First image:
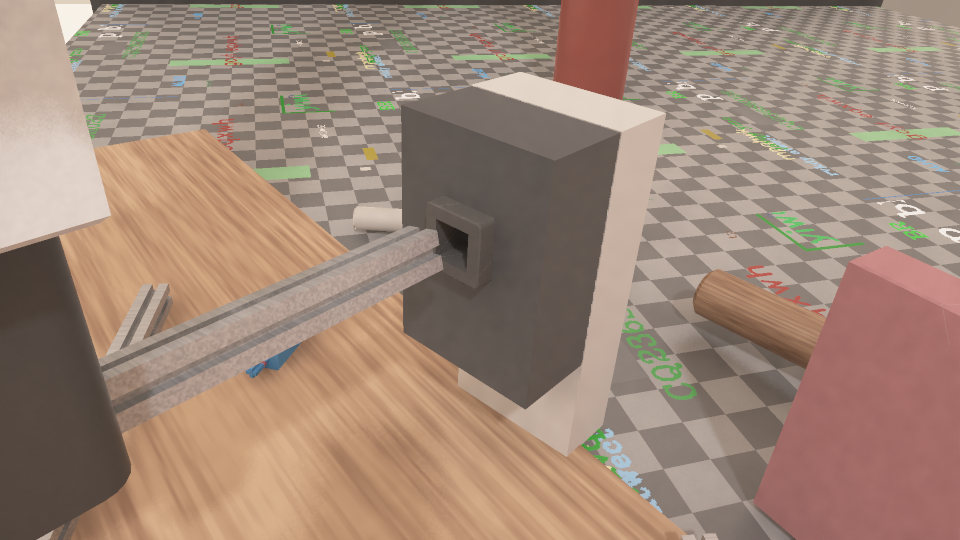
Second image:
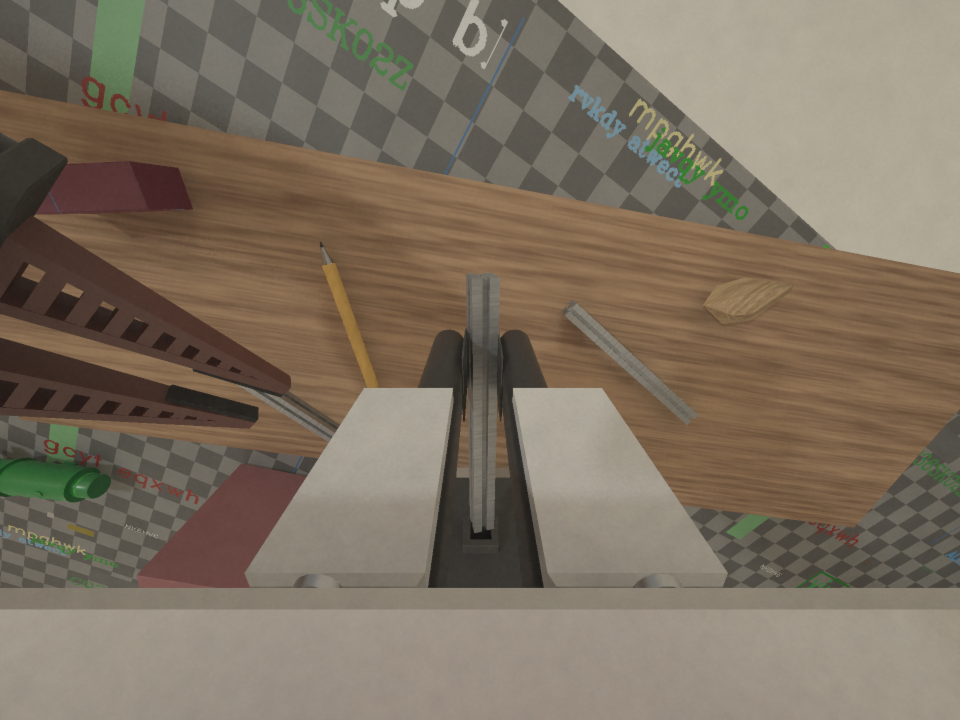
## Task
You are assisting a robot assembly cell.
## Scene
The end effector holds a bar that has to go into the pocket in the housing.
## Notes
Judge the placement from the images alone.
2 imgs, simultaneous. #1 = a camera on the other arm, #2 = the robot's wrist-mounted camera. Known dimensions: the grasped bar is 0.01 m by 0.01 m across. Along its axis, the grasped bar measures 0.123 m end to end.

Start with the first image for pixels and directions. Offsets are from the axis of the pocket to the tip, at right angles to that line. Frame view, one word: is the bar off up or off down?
up
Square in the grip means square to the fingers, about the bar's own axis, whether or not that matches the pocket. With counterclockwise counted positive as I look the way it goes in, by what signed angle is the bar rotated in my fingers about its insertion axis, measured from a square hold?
14°
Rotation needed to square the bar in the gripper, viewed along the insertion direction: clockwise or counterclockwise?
Clockwise
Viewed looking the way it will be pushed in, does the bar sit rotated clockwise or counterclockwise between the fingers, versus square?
counterclockwise
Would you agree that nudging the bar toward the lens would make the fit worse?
Yes
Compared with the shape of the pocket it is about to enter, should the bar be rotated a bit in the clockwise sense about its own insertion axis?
Yes
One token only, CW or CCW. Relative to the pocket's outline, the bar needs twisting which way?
CW
